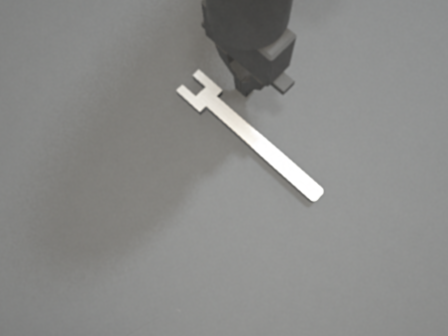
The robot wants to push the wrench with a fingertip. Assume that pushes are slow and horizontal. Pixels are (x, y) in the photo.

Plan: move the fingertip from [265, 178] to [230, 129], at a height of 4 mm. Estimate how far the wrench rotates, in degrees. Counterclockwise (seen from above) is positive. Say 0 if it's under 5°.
0
